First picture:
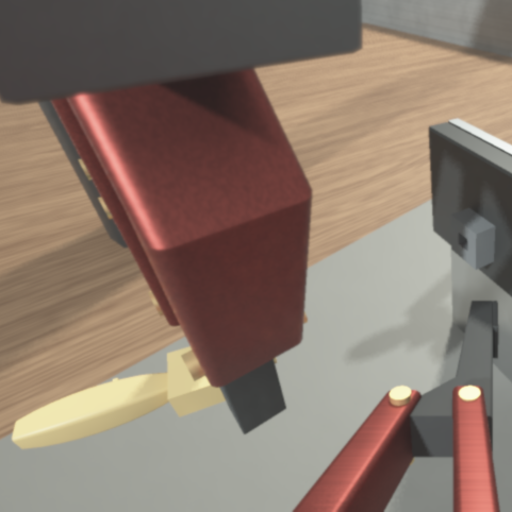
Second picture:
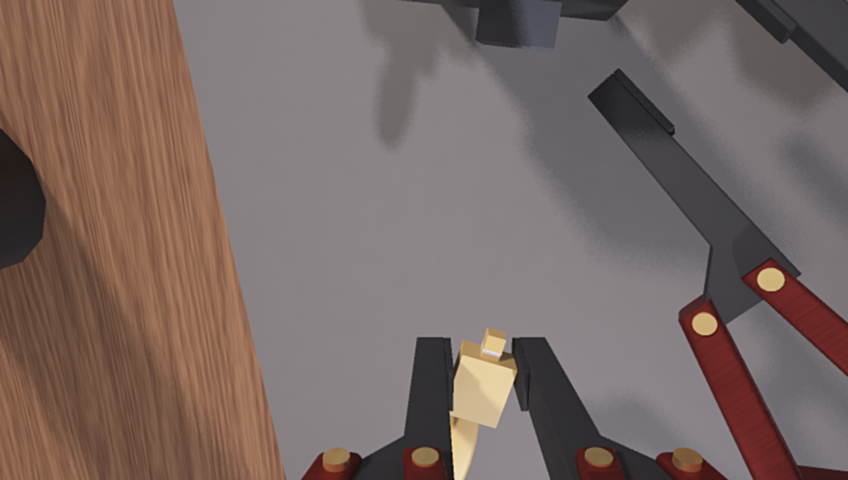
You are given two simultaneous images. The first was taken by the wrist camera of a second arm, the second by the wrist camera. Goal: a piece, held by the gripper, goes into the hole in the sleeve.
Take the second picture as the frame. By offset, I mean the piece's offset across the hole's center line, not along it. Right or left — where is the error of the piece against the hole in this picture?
Right
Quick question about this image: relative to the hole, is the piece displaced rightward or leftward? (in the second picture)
It's displaced rightward.
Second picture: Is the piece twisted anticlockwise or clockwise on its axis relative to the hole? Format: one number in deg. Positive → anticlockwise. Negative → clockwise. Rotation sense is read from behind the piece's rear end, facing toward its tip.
-7
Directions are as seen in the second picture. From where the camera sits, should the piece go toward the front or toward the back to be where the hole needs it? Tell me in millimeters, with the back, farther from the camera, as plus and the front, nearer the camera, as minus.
-6 mm
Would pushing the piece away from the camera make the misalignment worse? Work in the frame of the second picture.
Yes
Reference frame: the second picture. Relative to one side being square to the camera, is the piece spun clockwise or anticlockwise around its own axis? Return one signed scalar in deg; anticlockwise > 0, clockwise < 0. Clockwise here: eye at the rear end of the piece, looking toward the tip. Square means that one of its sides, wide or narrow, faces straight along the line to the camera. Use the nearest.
-11
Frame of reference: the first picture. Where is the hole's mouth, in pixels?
(462, 242)
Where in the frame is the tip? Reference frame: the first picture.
(274, 351)
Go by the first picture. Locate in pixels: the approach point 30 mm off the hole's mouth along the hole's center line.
(385, 273)
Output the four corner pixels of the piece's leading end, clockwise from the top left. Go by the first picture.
(271, 339), (274, 350), (277, 363), (273, 353)
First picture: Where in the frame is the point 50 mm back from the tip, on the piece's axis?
(31, 431)
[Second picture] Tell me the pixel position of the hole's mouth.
(516, 46)
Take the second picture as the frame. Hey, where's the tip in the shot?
(496, 333)
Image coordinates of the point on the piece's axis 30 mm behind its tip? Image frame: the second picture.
(461, 432)
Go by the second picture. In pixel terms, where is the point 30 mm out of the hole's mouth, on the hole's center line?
(494, 189)
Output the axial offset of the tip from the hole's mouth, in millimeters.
67 mm
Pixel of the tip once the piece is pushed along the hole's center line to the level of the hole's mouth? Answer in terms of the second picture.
(544, 51)
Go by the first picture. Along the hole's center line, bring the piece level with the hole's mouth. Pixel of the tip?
(472, 263)
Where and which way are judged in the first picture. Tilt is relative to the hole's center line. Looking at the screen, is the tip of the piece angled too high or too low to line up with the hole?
Too low
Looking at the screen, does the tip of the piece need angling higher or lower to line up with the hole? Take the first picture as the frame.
Higher
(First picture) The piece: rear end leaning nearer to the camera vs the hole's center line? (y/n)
no
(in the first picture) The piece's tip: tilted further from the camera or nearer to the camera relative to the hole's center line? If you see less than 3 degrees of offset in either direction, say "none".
nearer
